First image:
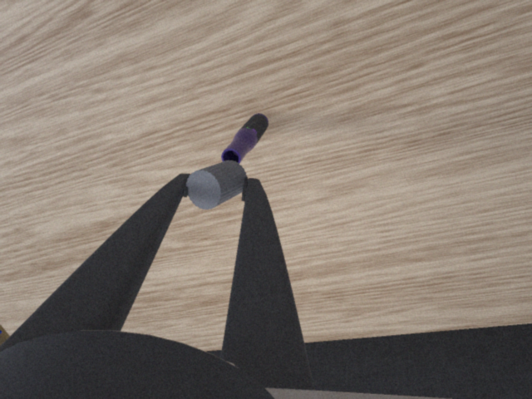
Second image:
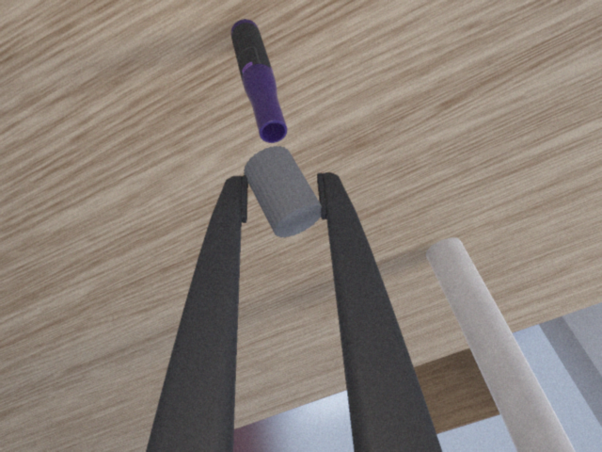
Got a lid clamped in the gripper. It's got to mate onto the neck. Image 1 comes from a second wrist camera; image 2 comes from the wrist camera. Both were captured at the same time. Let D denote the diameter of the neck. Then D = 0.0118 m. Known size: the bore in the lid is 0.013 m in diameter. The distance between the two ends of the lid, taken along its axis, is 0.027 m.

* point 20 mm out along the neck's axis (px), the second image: (283, 166)
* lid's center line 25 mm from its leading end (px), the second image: (296, 217)
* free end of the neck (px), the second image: (273, 132)

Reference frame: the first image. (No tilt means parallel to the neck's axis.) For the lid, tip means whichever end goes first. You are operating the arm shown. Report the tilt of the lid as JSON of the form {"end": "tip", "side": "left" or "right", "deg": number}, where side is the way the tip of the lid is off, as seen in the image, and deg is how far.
{"end": "tip", "side": "right", "deg": 13}

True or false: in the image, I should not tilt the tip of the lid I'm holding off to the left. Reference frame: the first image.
False
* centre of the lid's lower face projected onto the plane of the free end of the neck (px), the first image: (241, 164)
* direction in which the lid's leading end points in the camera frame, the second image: [-0.44, -0.80, 0.40]
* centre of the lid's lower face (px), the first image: (231, 178)
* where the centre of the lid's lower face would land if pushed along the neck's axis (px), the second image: (258, 129)
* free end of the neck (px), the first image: (230, 158)
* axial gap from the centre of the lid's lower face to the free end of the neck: 20.2 mm

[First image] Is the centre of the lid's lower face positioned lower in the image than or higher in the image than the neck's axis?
lower

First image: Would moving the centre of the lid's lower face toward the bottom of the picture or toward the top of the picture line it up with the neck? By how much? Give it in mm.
up, 3.2 mm

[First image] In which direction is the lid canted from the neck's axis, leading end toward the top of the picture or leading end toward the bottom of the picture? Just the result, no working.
down

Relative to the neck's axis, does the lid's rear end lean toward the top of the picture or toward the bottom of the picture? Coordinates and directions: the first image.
up
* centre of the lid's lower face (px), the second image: (267, 164)
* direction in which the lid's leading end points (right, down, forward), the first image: [0.40, -0.26, 0.88]
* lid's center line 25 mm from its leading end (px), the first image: (205, 189)

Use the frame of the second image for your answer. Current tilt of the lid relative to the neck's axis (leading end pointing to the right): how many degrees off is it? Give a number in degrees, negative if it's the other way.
-12

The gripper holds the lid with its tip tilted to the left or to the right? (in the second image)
The tip is tilted to the left.
